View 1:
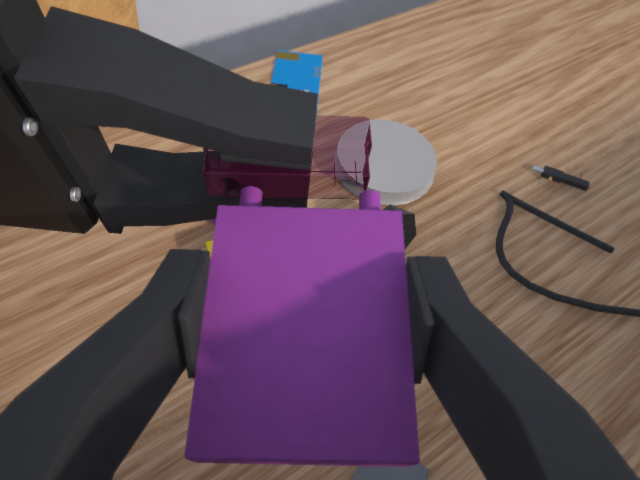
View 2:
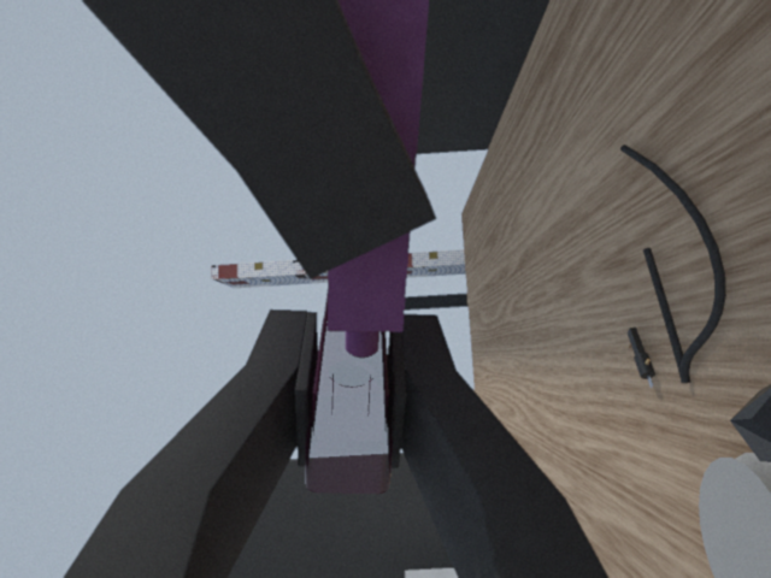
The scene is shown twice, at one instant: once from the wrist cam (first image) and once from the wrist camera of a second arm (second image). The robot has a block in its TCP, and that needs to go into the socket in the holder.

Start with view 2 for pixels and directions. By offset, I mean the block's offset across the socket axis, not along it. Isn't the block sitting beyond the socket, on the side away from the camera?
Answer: Yes
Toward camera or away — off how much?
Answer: 7.3 mm away from the camera.
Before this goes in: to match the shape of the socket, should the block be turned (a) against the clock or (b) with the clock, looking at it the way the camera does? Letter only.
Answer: b
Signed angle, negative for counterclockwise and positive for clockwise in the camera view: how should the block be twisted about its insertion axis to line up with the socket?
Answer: 2°
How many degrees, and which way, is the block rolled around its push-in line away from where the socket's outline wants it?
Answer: 2° counterclockwise.
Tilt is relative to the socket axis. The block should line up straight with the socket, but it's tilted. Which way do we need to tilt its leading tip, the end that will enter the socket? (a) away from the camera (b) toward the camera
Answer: b
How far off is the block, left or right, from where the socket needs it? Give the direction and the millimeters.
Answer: 1.0 mm right
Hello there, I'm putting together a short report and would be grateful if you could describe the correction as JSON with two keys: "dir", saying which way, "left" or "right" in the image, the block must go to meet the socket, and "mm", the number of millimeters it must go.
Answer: {"dir": "left", "mm": 1.0}
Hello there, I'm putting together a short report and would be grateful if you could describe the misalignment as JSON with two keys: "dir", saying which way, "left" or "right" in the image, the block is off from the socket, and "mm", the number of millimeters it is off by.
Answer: {"dir": "right", "mm": 1.0}
